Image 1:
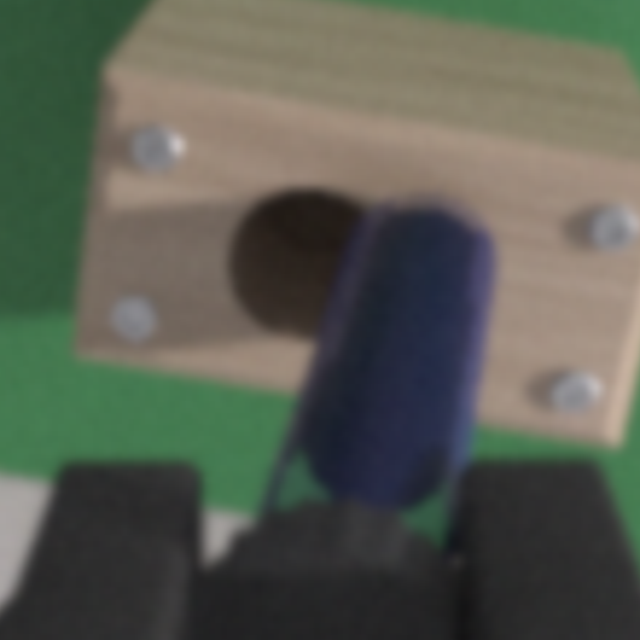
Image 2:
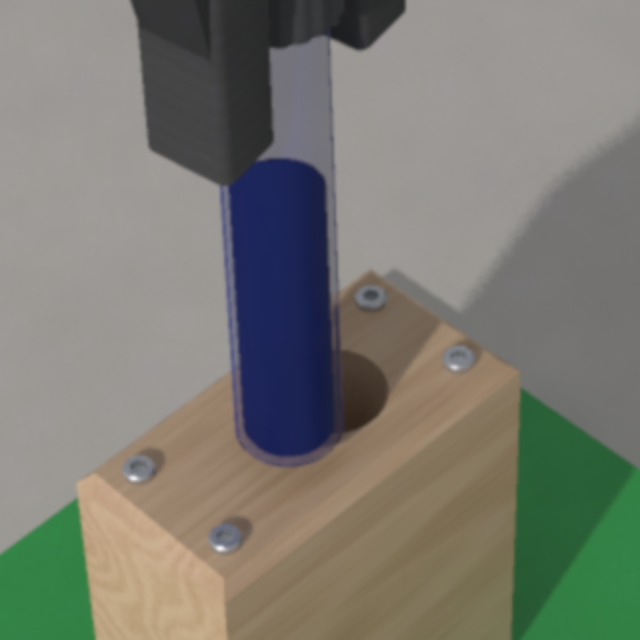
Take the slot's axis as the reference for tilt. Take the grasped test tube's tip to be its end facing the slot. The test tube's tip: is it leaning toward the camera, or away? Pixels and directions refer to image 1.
toward

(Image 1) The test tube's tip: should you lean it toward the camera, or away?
away

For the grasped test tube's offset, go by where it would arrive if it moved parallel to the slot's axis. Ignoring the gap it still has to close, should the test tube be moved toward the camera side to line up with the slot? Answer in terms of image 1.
No

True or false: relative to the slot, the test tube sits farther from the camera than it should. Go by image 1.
False

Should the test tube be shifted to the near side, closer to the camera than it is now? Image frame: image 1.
No

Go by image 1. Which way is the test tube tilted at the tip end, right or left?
Right

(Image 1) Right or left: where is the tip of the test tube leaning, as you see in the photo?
right

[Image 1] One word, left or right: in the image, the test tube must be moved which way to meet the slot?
left

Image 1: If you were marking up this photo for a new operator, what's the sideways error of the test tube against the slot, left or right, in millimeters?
Right, 10.2 mm
